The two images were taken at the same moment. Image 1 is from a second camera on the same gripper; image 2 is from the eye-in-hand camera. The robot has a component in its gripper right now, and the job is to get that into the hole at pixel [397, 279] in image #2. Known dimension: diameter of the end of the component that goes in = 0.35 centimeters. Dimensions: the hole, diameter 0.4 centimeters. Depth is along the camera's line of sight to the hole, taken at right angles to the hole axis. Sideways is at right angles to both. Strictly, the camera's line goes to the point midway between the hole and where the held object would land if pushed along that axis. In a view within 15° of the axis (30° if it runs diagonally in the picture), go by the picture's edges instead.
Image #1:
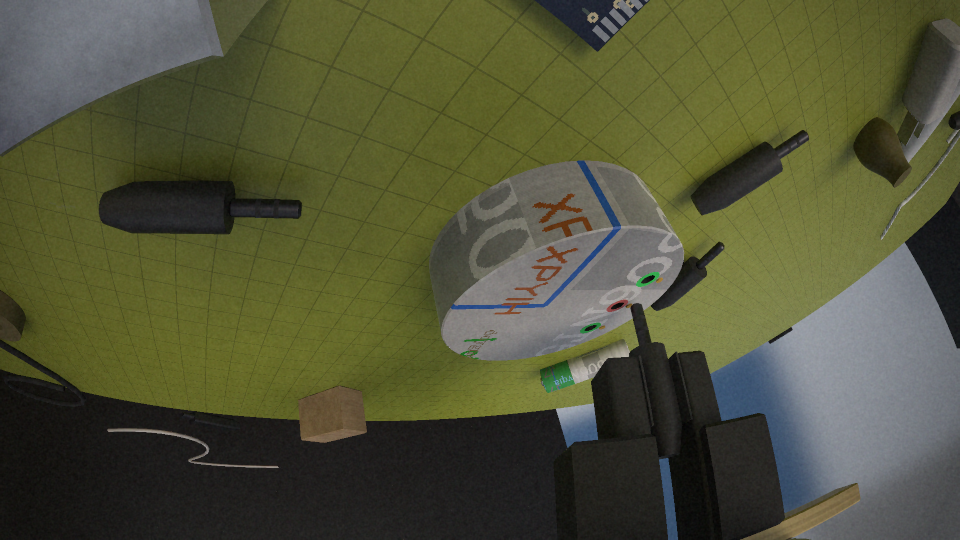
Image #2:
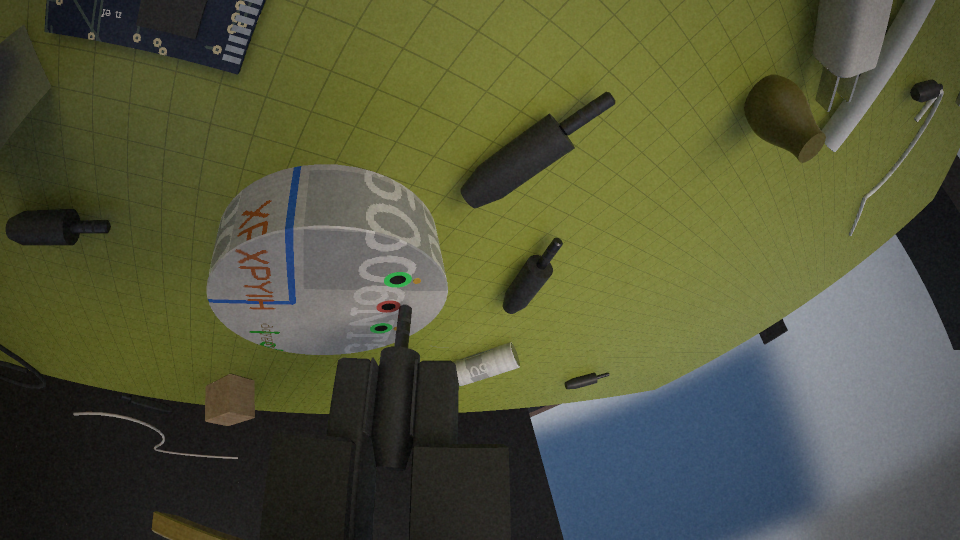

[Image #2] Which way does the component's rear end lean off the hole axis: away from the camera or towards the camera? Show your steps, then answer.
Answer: If it were straight, the component would be seen about 62° from end-on
It's seen about 59° from end-on
Its rear end leans 62 - 59 = 3° towards the camera, so its tip points away from the camera
Answer: Towards
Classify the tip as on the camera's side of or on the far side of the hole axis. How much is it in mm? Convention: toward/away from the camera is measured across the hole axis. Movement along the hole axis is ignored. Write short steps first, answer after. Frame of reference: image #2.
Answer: Image #2: tip at (405, 306), hole at (397, 279)
Image #1: tip at (635, 305), hole at (647, 279)
Let g be the gap along the axis, d the offset away from image #2's camera, and s the offset to the right in image #2
s ≈ 1.1 mm
In image #2 it looks 7.4 mm out along the axis: 0.84 g + 0.54 d = 7.4
In image #1 it looks -6.2 mm across the axis (right is positive): -0.64 d + 0.77 s = -6.2
Solving: g = 1.7 mm, d = 11.0 mm
Answer: Far side, 11.0 mm
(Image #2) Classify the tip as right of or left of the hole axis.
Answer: Right
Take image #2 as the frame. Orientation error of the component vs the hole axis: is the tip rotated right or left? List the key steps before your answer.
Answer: Tip at (405, 306)
30 mm back along its center line: (394, 417)
If it were straight, that would be at (424, 418)
The difference has a component of 29.0 px left
At about 4.3 px/mm, that's 29.0 / 4.3 = 6.7 mm
Its rear end leans asin(6.7 / 30) = 13° that way, so its tip points right
Answer: Right
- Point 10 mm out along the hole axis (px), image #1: (663, 313)
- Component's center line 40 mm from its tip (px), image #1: (665, 448)
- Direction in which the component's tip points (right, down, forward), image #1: [0.00, -0.79, 0.61]
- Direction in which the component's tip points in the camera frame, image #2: [0.00, -0.79, 0.61]
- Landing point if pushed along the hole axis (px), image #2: (405, 301)
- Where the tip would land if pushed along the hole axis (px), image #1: (633, 299)
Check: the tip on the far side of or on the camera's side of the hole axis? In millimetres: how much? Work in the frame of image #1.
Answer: Far side, 9.3 mm
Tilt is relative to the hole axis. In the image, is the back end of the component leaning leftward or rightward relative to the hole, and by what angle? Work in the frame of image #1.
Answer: Leftward, 8°
